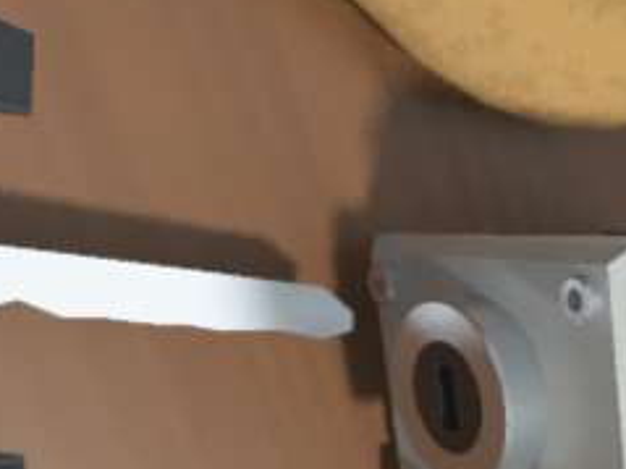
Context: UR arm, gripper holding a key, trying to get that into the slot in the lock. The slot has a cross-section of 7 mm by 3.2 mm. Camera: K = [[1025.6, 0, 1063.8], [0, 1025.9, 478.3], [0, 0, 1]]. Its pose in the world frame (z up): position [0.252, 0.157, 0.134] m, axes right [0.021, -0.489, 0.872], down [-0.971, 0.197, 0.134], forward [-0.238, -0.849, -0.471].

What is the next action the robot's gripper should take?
Tilt the key's tail end 9.5 deg toward the bottom of the picture and 5.3 deg to the far side, pivoting on its tip. Shift the key 9.2 mm toward the bottom of the picture and 10.4 mm to the near side. Then slide it straight in.
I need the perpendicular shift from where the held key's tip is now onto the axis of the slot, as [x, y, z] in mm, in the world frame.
[-7.8, 0.0, 11.5]
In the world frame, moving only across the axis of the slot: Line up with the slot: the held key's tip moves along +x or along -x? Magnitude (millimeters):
7.8 mm -x
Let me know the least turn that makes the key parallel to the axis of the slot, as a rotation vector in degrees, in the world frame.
[-4, 0, 10]
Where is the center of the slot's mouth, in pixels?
[447, 398]
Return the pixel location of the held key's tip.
[344, 320]
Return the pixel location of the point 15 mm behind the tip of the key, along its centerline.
[178, 303]
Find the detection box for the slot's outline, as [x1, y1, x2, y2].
[434, 364, 460, 431]
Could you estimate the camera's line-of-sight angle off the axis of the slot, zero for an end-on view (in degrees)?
60.8
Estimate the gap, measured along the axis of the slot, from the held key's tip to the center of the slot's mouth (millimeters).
3.4
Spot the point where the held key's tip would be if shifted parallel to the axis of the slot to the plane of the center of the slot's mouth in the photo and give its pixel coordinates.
[377, 318]
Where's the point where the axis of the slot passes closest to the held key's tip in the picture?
[414, 402]
